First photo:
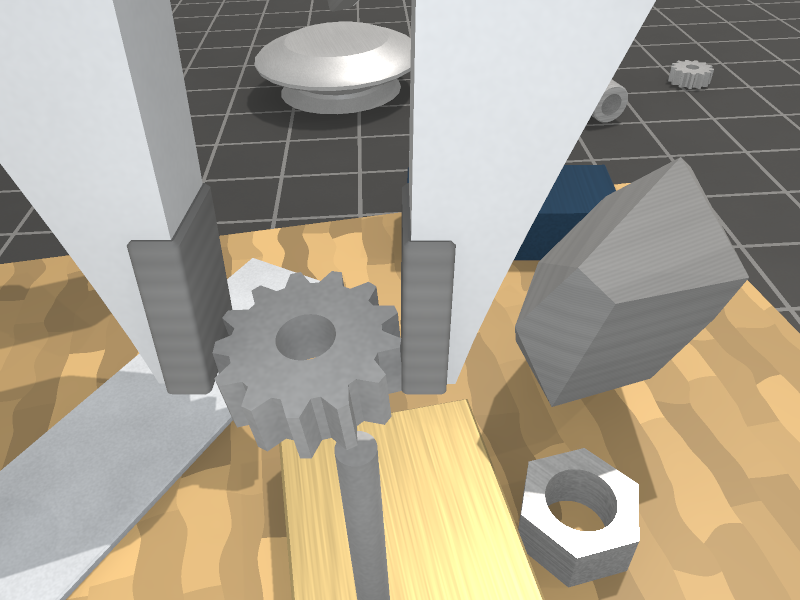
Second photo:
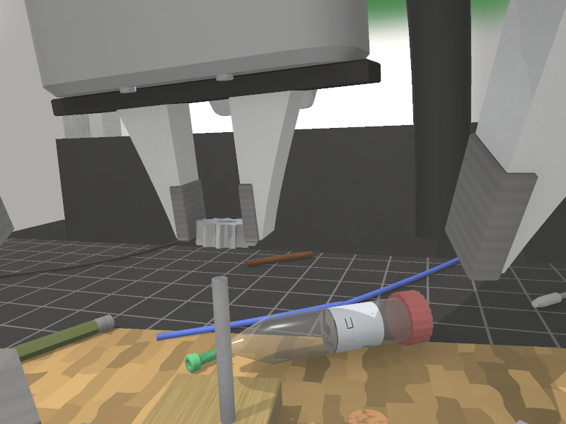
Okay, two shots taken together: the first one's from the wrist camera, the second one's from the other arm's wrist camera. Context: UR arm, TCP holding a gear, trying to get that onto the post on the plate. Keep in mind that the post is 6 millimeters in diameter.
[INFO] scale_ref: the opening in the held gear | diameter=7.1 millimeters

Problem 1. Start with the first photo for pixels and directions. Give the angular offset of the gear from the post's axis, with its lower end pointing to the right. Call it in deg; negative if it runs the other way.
+3
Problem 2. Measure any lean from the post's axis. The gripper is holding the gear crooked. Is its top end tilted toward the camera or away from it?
toward
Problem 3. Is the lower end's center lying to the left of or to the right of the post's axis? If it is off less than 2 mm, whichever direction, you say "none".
Left
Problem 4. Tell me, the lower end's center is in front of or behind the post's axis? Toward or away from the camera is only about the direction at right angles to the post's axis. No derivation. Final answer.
Behind
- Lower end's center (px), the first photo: [316, 379]
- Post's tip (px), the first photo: [355, 448]
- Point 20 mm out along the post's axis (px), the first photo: [343, 344]
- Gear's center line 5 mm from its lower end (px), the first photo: [310, 353]
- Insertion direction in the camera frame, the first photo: [0.03, 0.76, 0.64]
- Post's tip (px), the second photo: [219, 278]
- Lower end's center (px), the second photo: [226, 243]
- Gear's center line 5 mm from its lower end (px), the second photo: [226, 229]
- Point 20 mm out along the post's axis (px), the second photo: [216, 226]
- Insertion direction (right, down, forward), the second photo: [0.03, 0.99, 0.17]
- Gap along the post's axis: 13.8 mm
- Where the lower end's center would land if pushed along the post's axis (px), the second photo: [228, 279]
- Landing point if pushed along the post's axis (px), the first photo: [327, 446]
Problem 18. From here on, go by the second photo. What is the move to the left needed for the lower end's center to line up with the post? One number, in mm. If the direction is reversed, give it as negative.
+3.3
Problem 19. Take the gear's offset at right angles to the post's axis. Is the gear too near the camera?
Yes
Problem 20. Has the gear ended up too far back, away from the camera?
No
